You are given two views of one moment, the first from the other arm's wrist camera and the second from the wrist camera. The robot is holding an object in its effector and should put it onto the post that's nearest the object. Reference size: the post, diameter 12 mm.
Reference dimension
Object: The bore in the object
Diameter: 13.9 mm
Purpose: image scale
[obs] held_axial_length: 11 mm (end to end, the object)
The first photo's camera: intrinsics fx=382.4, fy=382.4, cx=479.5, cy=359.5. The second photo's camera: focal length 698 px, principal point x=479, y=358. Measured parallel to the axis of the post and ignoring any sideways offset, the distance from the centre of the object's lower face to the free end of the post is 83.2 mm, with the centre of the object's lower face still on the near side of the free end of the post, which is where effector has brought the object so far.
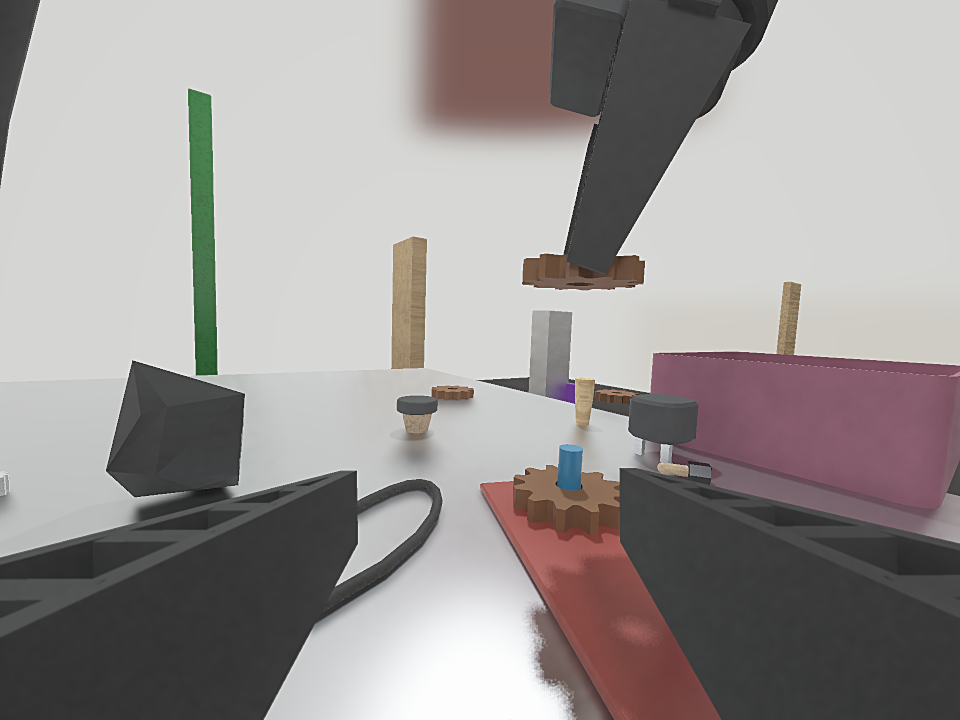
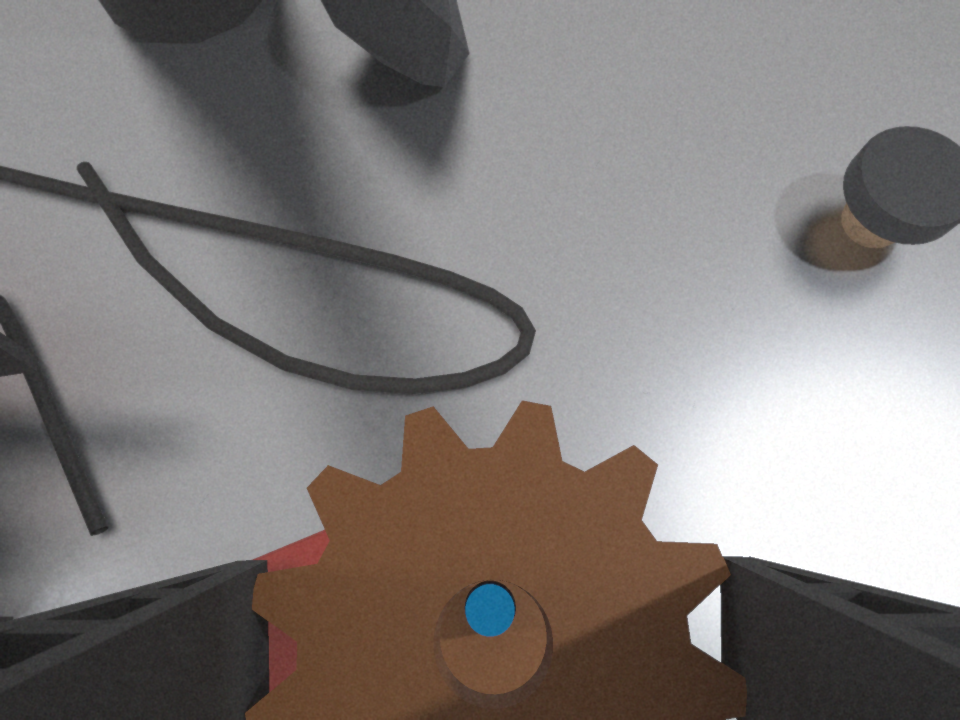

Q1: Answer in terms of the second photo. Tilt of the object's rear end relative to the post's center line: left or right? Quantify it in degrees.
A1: 0°
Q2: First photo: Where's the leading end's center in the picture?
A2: x=580, y=284
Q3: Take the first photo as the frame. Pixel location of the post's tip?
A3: x=571, y=447
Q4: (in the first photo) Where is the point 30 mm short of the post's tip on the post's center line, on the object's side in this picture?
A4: x=574, y=390
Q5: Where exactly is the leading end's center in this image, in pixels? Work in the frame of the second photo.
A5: x=493, y=635
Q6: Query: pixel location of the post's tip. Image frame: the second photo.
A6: x=490, y=610
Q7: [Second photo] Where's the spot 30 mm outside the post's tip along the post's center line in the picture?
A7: x=489, y=616
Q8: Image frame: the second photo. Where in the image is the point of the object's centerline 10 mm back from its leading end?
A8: x=493, y=642
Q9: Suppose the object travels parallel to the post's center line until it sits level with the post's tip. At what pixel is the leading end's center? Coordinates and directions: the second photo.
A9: x=493, y=610
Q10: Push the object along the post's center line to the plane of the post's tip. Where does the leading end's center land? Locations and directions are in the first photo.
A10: x=570, y=447
